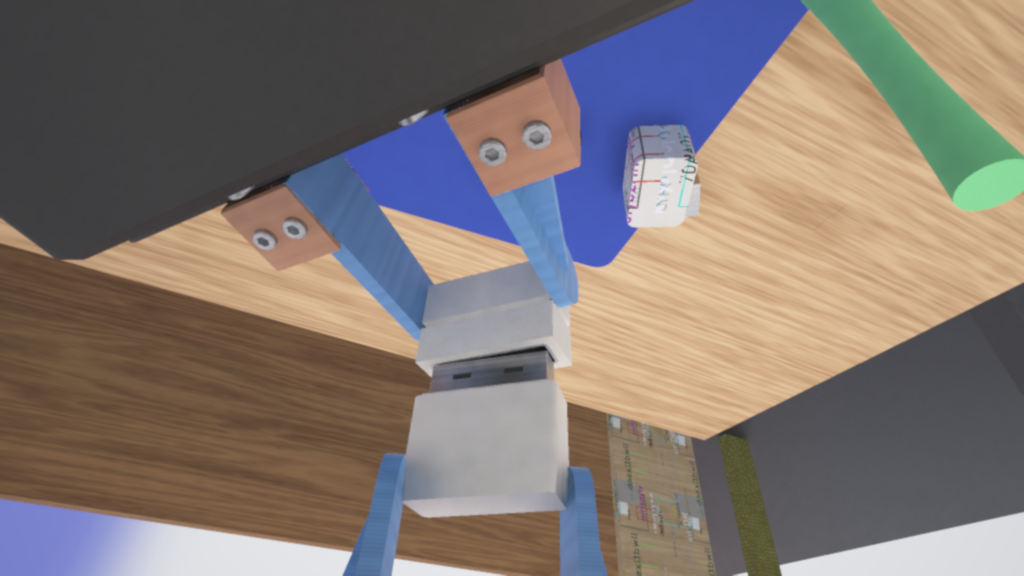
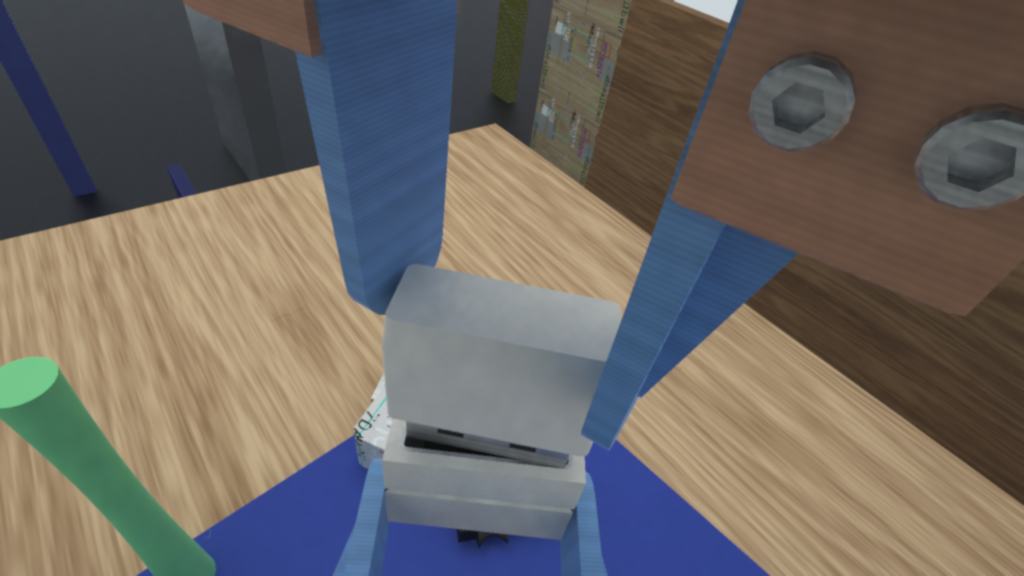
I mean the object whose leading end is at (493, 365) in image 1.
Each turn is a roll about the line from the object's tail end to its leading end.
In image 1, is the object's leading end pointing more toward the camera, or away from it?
away

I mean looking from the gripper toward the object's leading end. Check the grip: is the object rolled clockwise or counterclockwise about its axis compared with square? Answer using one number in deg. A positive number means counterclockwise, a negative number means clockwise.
23

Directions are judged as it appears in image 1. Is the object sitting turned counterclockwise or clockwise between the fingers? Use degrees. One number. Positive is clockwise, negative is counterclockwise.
-23
